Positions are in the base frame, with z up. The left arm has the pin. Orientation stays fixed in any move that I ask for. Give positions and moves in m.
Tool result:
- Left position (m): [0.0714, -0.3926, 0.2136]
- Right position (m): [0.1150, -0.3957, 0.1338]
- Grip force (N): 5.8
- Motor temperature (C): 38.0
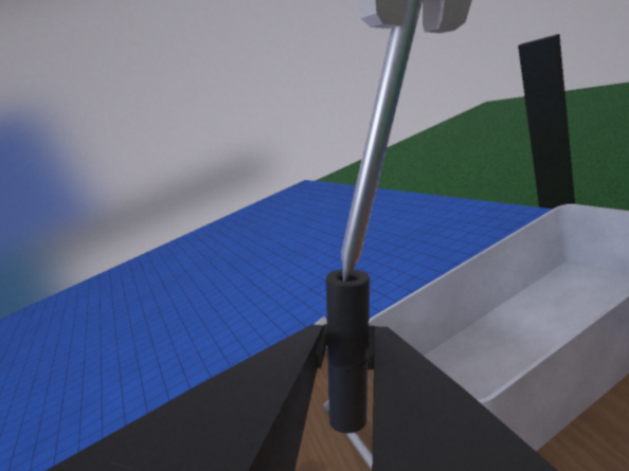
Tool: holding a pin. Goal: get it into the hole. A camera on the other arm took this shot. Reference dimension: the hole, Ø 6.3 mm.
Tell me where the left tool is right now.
[0.0714, -0.3926, 0.2136]
